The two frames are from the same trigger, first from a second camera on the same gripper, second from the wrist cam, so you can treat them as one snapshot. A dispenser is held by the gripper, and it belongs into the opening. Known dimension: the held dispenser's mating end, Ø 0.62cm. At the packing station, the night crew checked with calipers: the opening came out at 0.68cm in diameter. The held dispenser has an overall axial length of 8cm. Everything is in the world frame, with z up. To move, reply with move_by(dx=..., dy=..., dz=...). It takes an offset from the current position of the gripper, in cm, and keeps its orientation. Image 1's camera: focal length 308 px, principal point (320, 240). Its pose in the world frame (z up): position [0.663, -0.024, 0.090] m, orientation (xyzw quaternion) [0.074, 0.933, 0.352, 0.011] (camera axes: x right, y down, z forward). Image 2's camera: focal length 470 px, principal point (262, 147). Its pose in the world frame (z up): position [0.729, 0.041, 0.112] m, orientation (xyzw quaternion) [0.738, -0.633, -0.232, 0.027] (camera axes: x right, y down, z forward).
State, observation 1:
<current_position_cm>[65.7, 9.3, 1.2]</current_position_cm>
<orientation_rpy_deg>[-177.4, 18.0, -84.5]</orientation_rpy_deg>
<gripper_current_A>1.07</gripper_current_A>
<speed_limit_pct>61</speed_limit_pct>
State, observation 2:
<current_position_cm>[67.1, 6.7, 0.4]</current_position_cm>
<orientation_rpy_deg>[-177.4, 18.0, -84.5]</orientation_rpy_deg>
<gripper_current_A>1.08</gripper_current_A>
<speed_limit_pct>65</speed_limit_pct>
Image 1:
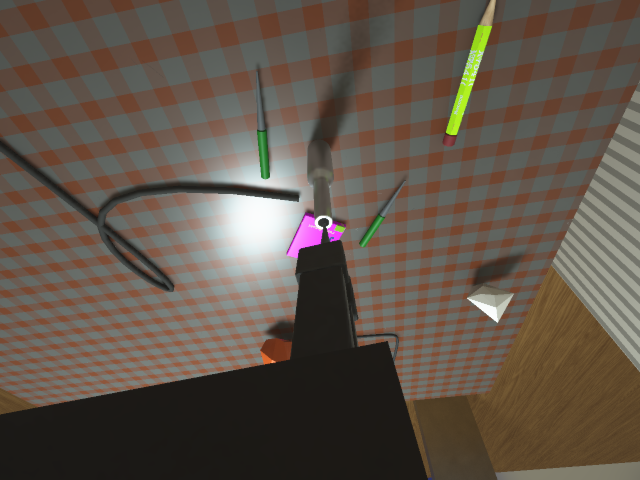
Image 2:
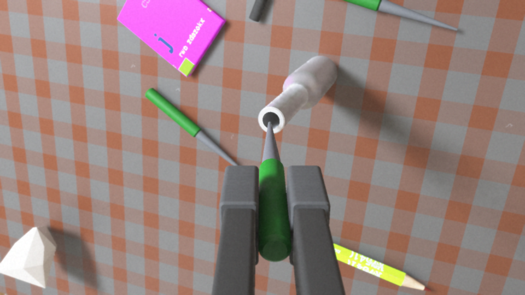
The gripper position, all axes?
[67.1, 6.7, 0.4]
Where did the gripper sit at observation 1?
[65.7, 9.3, 1.2]
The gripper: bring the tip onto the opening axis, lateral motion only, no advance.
move_by(dx=0.1, dy=0.0, dz=0.0)
